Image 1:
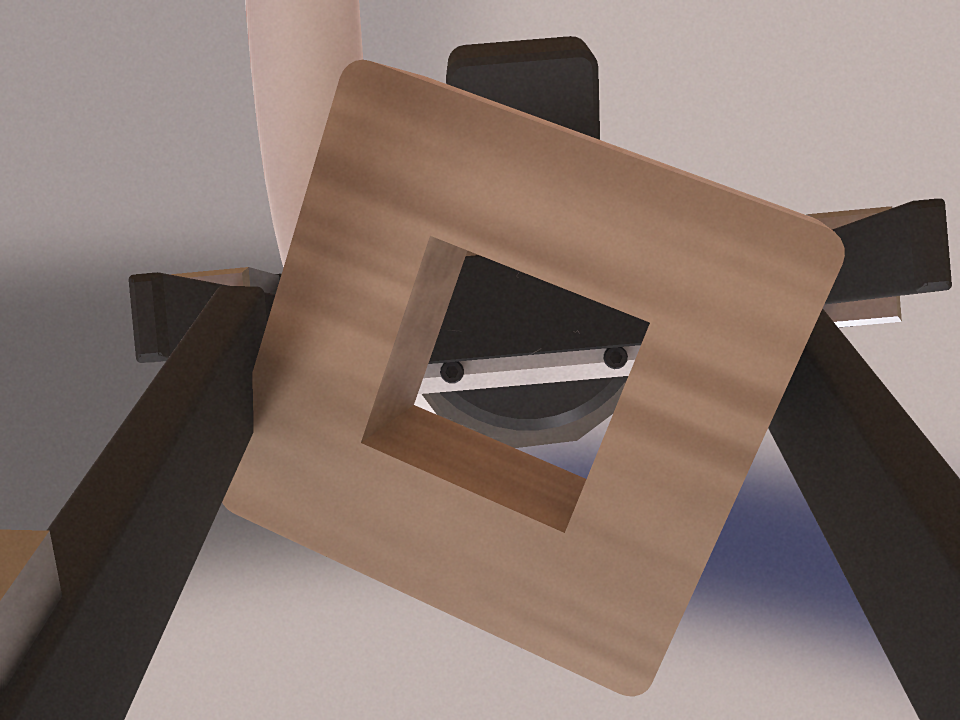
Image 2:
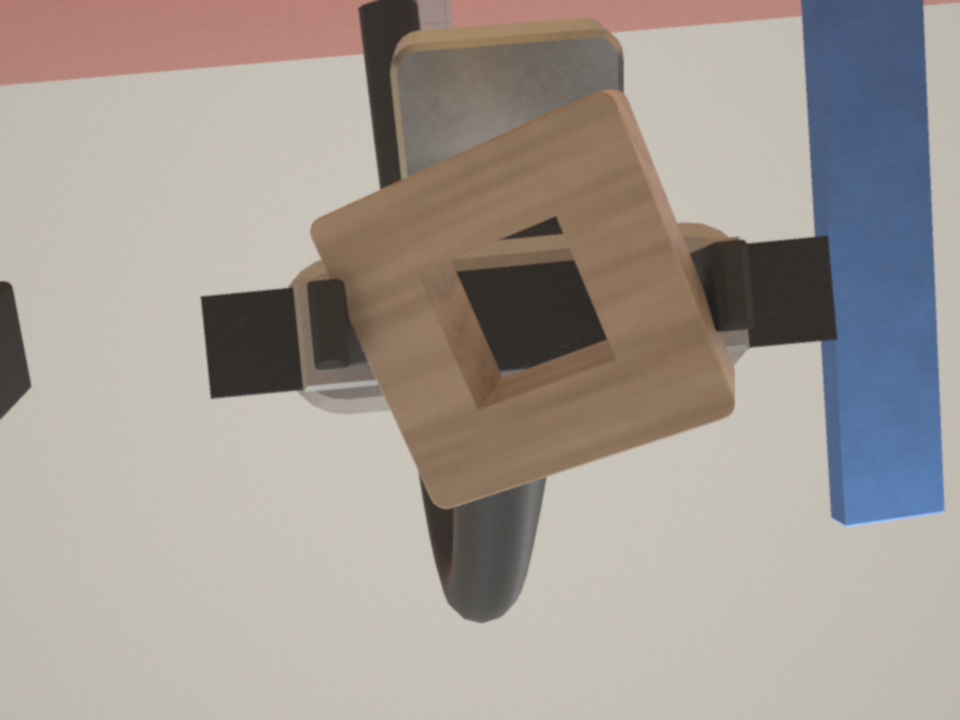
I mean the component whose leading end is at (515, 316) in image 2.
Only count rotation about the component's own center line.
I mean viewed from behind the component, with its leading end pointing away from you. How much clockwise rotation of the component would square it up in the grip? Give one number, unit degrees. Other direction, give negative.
-19

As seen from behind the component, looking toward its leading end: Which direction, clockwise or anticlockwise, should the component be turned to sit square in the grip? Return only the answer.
anticlockwise
